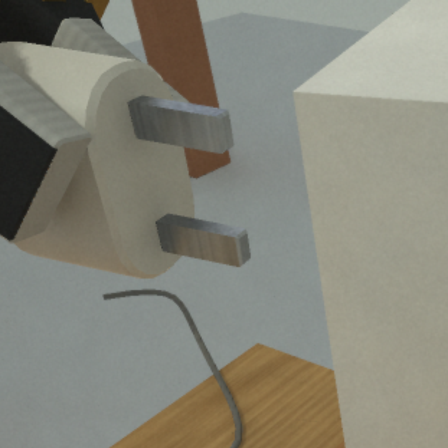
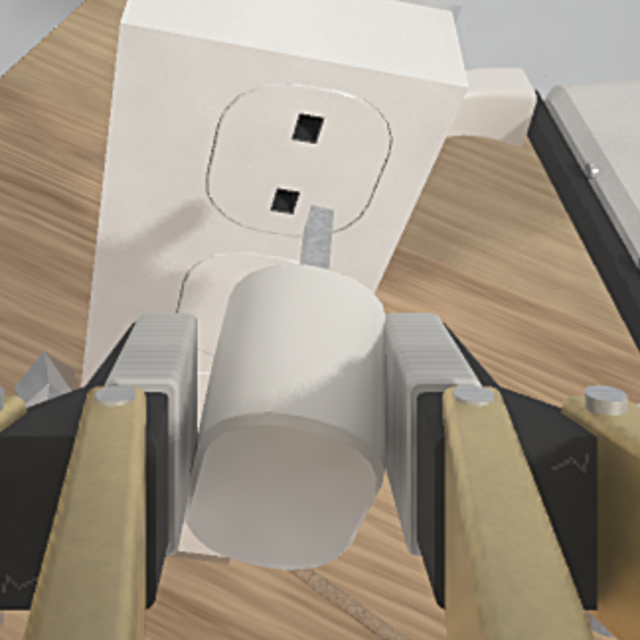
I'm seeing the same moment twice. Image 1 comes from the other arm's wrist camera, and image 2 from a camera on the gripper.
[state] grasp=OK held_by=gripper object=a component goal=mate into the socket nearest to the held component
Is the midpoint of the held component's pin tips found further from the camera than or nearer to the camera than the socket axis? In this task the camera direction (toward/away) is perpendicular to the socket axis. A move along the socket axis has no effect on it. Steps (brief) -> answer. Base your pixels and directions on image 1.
Image 1: tip at [236, 193], socket at [374, 213]
Image 2: tip at [305, 259], socket at [296, 166]
Let g be the gap along the axis, d the offset away from image 1's camera, and s the offset downward in image 1
s ≈ -1.3 mm
In image 1 it looks 24.9 mm out along the axis: 0.95 g - 0.3 d = 24.9
In image 2 it looks 2.3 mm across the axis (right is positive): -0.97 d + 0.24 s = 2.3
Solving: g = 25.4 mm, d = -2.7 mm
Answer: nearer
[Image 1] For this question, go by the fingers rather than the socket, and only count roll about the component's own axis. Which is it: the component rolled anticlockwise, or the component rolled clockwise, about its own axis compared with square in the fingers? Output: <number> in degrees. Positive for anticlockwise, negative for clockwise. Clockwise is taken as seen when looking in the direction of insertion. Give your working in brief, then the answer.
Across its tip, its midline runs from [224, 113] to [247, 263]
Square in the fingers, that would run from [232, 110] to [240, 268]
So it's rolled about 11° clockwise
Answer: -11
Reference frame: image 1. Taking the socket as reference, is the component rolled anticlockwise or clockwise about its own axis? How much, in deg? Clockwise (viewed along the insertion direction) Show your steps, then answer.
Across its tip, its midline runs from [224, 113] to [247, 263]
Matched to the socket, that would run from [223, 113] to [247, 262]
So it's rolled about 1° anticlockwise
Answer: 1° anticlockwise
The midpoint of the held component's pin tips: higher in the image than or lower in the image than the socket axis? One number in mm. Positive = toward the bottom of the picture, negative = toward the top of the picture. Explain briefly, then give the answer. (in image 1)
Tip at [236, 193], socket at [374, 213]
Gap along the axis ≈ 25.3 mm
Pushed straight in, it lands at [369, 205]
Its miss has a component of 7.2 px toward the top of the picture
Scale that way ≈ 5.76 px/mm
Offset = 7.2 / 5.76 = 1.2 mm
Answer: -1.2
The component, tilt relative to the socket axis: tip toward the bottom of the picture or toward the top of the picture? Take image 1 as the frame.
down
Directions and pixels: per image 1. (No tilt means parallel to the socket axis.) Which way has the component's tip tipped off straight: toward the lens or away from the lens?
Toward the lens, by 3°.
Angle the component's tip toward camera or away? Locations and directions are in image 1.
away
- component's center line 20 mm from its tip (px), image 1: [140, 175]
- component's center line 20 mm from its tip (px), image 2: [294, 353]
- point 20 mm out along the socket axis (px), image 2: [293, 242]
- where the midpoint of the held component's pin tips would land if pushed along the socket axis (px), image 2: [307, 160]
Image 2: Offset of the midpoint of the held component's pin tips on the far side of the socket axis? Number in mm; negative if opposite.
-1.8
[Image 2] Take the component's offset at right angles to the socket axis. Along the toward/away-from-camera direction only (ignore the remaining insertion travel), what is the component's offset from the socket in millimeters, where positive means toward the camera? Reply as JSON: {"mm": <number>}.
{"mm": 1.8}
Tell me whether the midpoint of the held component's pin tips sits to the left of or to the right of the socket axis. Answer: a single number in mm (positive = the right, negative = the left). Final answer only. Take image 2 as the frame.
2.3
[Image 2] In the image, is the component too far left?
No
